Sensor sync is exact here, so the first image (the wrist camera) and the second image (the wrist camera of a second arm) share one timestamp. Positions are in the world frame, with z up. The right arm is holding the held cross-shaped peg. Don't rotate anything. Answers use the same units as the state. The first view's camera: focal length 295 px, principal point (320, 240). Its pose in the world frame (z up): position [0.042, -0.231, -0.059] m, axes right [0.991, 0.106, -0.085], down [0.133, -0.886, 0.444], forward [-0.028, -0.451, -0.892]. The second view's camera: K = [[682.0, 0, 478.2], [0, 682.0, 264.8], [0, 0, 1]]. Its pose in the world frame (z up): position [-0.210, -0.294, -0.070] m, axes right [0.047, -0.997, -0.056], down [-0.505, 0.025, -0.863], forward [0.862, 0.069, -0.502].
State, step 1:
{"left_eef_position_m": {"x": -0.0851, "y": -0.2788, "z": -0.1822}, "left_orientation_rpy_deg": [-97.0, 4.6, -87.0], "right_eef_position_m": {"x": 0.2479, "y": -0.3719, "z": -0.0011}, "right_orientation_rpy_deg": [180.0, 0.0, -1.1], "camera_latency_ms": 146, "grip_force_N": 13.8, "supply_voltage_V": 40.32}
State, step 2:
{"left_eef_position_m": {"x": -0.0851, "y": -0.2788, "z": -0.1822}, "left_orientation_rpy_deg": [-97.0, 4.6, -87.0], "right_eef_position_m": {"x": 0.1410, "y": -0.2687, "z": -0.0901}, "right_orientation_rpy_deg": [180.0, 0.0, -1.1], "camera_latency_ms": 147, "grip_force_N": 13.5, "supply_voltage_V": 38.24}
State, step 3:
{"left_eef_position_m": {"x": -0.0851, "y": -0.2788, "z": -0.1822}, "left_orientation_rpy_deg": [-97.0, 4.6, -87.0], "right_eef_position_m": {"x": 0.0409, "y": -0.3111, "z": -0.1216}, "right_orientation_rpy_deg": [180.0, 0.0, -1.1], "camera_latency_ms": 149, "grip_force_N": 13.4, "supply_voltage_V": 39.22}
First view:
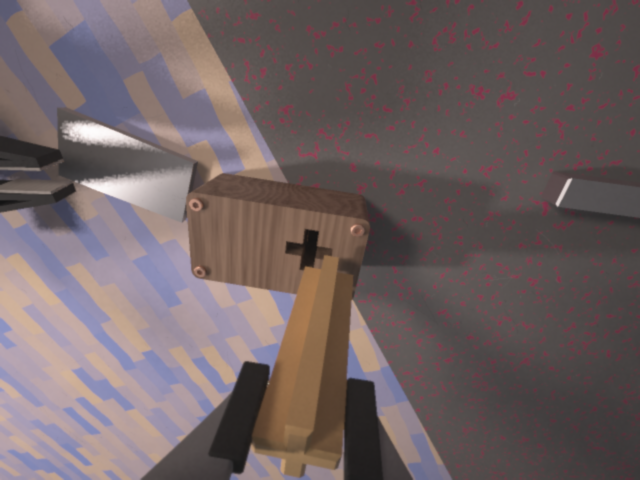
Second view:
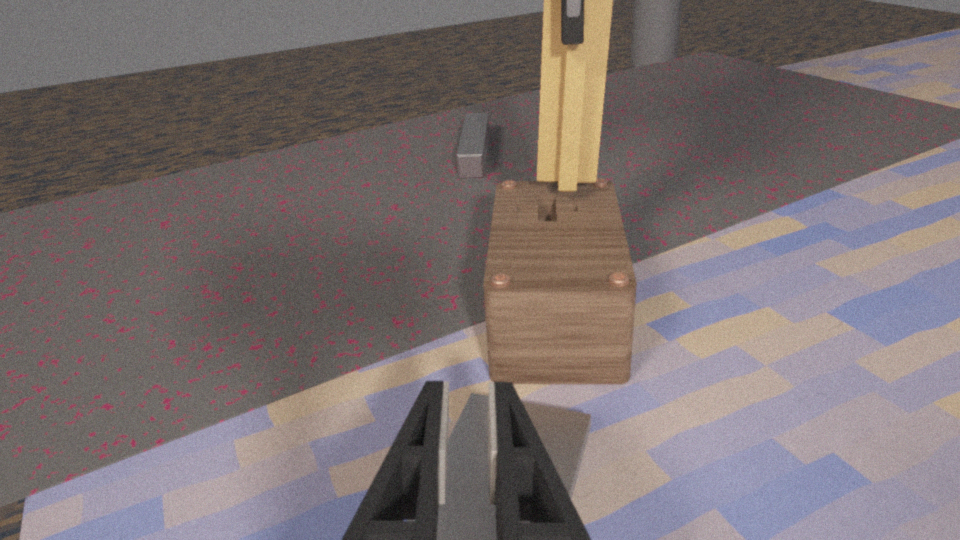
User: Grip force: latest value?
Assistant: 13.4 N
